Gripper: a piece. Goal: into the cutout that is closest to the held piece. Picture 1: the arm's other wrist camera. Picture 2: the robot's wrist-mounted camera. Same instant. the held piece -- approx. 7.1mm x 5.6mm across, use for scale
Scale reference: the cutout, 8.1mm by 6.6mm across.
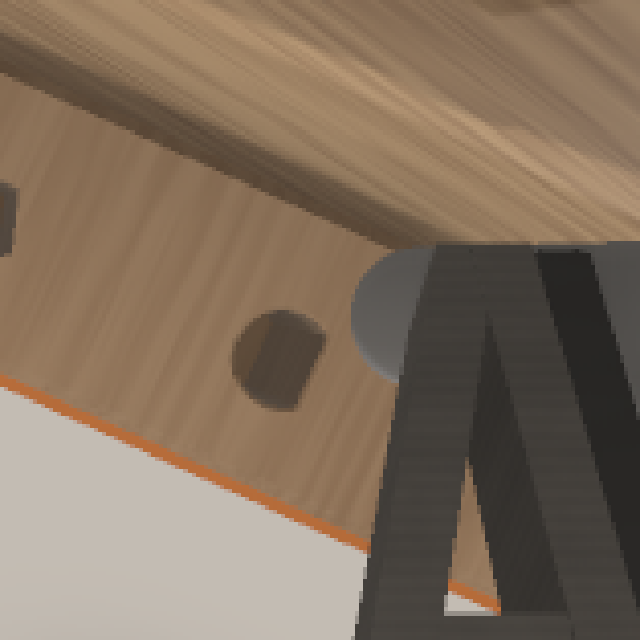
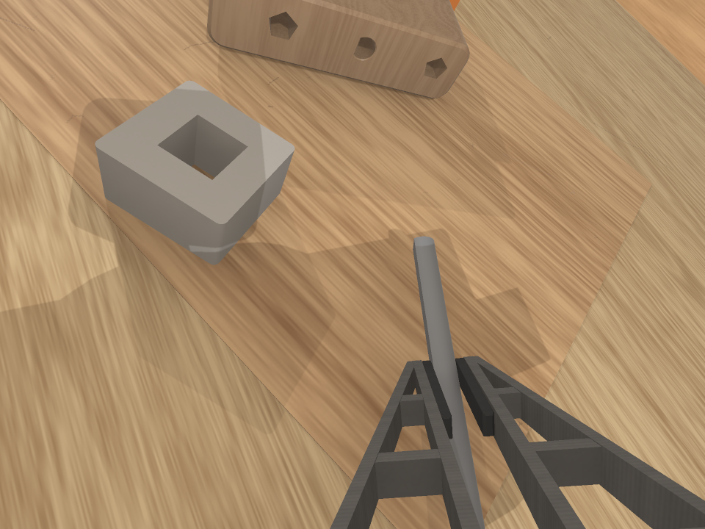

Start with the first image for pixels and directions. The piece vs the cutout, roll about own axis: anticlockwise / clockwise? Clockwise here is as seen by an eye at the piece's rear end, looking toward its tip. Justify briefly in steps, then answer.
Across its tip, its midline runs from [419, 386] to [419, 247]
Matched to the cutout, that would run from [390, 380] to [448, 253]
So it's rolled about 24° anticlockwise
Answer: Anticlockwise

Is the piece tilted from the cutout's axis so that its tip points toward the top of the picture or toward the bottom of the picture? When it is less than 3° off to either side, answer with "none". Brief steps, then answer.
Tip at [419, 317]
20 mm back along its center line: [547, 327]
If it were straight, that would be at [522, 334]
The difference has a component of 6.7 px toward the top of the picture
At about 23.62 px/mm, that's 6.7 / 23.62 = 0.3 mm
Its rear end leans asin(0.3 / 20) = 1° that way, so its tip points toward the bottom of the picture
Answer: none

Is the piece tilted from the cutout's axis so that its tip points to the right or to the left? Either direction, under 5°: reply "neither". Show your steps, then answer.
Tip at [419, 317]
20 mm back along its center line: [547, 327]
If it were straight, that would be at [522, 334]
The difference has a component of 26.0 px to the right
At about 23.87 px/mm, that's 26.0 / 23.87 = 1.1 mm
Its rear end leans asin(1.1 / 20) = 3° that way, so its tip points to the left
Answer: neither

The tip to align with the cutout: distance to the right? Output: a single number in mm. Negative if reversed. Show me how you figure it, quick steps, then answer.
Tip at [419, 317], cutout at [284, 358]
Gap along the axis ≈ 76.9 mm
Pushed straight in, it lands at [219, 283]
Its miss has a component of 65.2 px to the left
Scale that way ≈ 12.1 px/mm
Offset = 65.2 / 12.1 = 5.4 mm
Answer: 5.4

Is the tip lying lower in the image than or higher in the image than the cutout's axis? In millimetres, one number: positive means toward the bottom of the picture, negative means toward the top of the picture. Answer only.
-6.2

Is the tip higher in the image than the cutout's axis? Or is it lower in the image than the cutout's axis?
Higher
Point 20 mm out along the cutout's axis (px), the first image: [326, 373]
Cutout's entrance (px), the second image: [364, 49]
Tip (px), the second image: [420, 243]
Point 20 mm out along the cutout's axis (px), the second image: [371, 87]
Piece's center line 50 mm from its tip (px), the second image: [452, 442]
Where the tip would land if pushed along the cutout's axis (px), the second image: [379, 62]

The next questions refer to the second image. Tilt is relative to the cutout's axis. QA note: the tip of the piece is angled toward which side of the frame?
Right

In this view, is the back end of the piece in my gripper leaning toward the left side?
Yes
